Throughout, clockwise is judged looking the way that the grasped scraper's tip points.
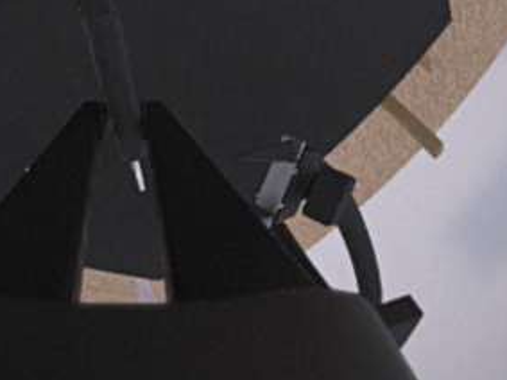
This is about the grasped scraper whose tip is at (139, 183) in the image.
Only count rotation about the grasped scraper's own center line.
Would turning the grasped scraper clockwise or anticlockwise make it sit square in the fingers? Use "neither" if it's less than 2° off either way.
clockwise
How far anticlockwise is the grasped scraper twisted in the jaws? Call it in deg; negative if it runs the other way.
16
